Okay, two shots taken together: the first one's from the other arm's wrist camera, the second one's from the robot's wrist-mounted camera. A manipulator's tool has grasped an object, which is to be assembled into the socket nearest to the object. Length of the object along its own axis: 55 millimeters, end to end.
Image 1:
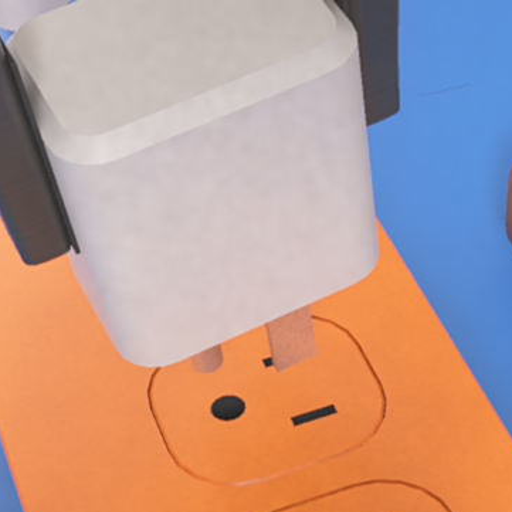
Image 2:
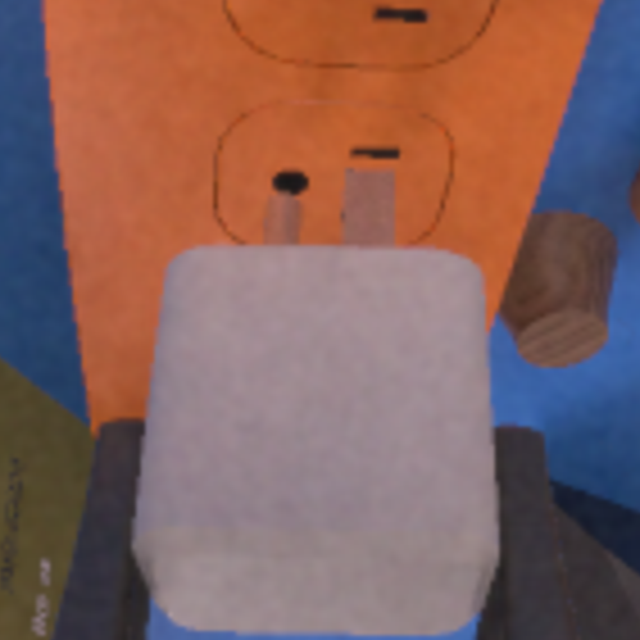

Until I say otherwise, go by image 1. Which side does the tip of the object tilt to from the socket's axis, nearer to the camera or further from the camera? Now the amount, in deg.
further, 5°
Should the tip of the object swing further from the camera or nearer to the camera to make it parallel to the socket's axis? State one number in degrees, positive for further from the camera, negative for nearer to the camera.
-5
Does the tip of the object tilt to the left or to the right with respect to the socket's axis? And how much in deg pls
right, 3°
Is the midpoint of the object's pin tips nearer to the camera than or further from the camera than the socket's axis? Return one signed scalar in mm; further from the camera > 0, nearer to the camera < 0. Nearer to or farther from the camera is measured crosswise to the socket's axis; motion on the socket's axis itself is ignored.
3
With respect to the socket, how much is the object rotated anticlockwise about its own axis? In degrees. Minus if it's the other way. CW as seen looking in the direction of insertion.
6
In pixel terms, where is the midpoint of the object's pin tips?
(244, 346)
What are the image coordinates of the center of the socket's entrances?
(266, 395)
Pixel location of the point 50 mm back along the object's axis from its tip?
(181, 66)
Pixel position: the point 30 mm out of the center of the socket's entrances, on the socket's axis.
(244, 238)
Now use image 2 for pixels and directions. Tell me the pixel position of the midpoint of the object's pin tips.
(328, 203)
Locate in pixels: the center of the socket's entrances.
(332, 184)
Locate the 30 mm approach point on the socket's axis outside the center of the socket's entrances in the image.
(344, 357)
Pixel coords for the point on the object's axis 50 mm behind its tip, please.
(317, 557)
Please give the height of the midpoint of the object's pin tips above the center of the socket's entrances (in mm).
7 mm
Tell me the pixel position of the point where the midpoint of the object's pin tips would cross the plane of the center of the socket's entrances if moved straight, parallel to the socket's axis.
(326, 164)
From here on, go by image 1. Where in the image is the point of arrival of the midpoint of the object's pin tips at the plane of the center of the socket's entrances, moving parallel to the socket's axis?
(249, 381)
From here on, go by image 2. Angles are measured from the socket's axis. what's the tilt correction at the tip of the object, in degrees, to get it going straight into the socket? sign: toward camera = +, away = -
-3°
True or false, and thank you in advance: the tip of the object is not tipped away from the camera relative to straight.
True
